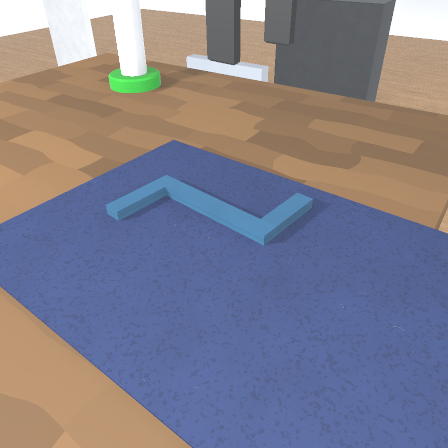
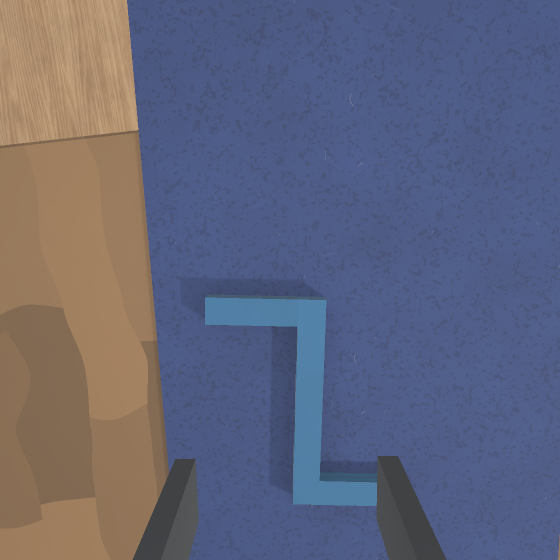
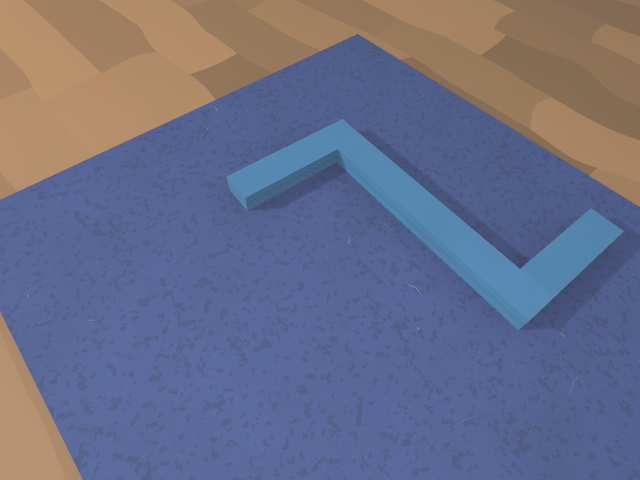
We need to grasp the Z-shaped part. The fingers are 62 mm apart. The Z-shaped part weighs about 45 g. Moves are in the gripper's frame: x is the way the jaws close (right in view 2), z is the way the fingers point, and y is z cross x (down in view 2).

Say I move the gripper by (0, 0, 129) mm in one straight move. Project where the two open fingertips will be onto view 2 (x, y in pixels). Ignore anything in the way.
(235, 361) and (333, 359)

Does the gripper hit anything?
No.

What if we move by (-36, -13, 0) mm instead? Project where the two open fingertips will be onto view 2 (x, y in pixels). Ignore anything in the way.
(90, 453) and (270, 450)

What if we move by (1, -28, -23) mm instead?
(181, 447) and (396, 444)
